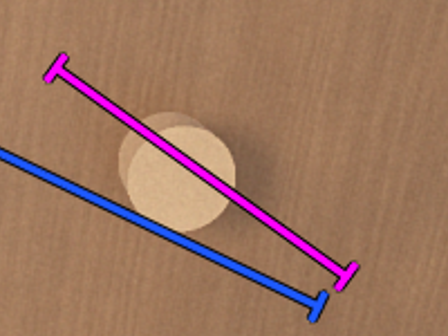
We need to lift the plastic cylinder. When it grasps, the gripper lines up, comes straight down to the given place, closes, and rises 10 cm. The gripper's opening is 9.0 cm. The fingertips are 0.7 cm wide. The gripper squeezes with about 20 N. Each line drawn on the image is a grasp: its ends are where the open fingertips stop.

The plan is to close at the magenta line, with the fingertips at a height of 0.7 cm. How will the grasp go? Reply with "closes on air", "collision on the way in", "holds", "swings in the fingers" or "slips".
holds
